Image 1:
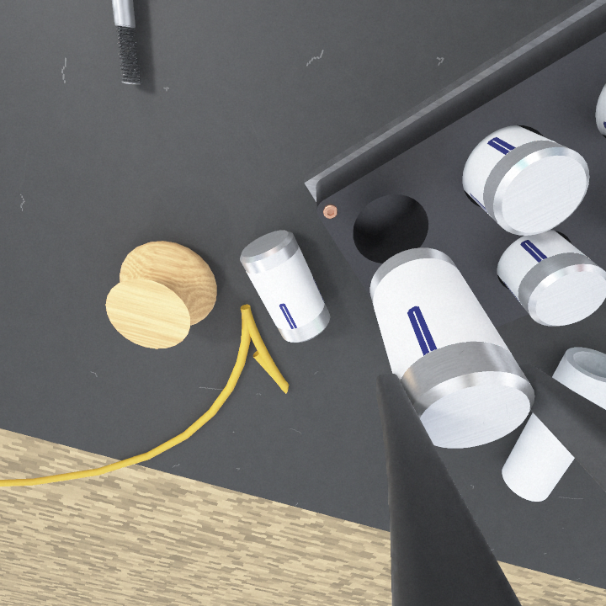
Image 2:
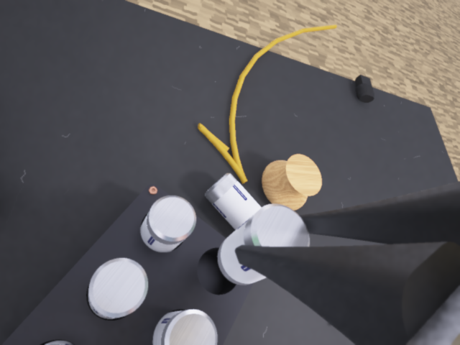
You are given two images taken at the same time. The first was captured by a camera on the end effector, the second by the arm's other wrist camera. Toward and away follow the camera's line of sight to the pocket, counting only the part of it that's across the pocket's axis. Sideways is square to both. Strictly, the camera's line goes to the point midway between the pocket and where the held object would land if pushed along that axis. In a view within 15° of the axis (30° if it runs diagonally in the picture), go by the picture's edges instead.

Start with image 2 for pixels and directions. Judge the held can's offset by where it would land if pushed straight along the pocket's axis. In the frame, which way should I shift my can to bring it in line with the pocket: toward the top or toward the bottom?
bottom

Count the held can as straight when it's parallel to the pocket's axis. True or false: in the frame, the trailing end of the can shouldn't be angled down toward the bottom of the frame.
False

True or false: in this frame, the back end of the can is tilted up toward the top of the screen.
True

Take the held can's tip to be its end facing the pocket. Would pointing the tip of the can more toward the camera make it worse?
No

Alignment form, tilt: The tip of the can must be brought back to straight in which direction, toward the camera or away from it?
The tip must be brought back 3° toward the camera.

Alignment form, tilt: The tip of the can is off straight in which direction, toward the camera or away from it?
The tip is off straight by 3° away from the camera.

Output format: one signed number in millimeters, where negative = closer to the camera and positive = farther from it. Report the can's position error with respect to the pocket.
-0.7

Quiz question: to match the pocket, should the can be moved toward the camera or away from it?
Away from it

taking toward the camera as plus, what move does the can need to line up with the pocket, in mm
-0.7 mm
